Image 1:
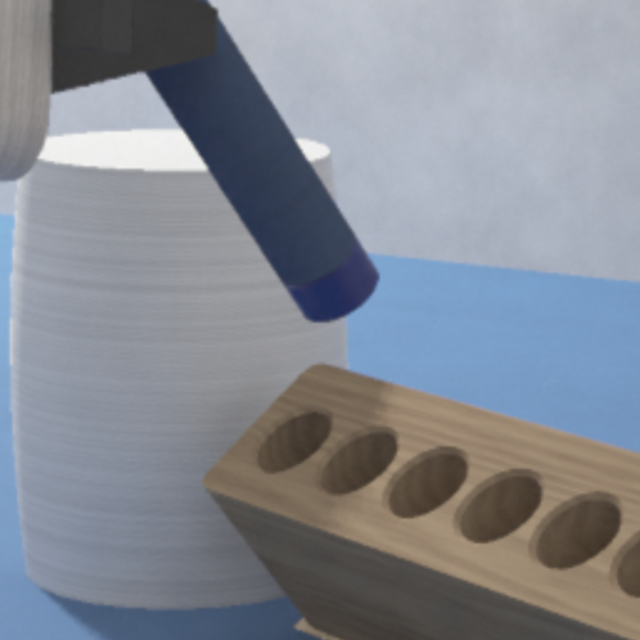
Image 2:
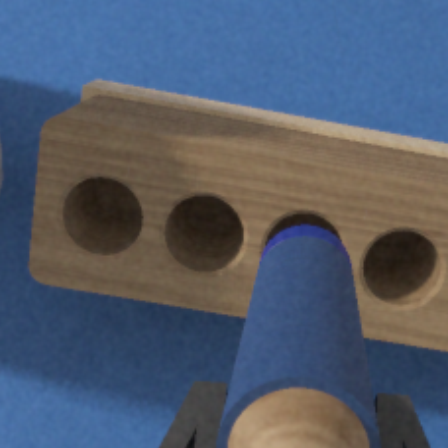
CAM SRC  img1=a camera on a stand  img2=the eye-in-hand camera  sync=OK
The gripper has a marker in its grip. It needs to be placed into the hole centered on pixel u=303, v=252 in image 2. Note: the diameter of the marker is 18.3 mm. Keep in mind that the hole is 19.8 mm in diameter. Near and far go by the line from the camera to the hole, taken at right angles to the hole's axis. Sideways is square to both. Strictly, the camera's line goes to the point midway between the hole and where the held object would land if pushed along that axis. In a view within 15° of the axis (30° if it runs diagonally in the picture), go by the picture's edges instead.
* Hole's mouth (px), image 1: [425, 482]
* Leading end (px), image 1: [343, 297]
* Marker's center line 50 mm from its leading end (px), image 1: [222, 108]
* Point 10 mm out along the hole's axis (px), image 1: [403, 450]
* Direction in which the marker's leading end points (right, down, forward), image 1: [0.42, 0.71, 0.56]
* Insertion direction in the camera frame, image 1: [0.42, 0.68, 0.60]
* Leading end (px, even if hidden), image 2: [305, 269]
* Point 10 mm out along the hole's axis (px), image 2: [304, 263]
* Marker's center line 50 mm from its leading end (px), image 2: [302, 353]
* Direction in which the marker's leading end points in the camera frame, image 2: [0.00, -0.28, 0.96]
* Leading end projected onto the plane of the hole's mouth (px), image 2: [303, 215]
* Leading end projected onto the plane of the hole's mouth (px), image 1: [447, 450]
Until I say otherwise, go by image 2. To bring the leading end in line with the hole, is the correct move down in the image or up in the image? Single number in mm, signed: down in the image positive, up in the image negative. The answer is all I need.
10
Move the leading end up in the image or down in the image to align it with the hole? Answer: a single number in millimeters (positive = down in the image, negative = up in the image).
10
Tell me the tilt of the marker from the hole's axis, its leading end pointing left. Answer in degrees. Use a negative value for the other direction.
-1
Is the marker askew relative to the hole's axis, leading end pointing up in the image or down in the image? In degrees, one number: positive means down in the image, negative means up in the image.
2
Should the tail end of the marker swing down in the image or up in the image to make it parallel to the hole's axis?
Down
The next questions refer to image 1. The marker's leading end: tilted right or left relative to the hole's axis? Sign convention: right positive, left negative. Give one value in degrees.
-1
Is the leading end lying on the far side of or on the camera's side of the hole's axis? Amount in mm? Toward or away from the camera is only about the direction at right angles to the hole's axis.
Far side, 5 mm
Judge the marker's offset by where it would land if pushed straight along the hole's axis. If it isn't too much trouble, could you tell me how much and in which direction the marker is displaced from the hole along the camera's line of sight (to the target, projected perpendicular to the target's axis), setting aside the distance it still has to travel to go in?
5 mm away from the camera
